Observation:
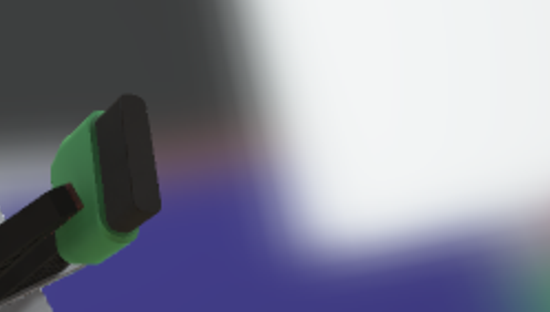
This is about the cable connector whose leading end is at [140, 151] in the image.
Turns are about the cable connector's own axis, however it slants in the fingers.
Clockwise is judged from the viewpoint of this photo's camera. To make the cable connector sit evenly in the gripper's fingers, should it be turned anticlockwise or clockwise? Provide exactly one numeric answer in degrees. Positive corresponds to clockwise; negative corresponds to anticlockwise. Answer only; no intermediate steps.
-27
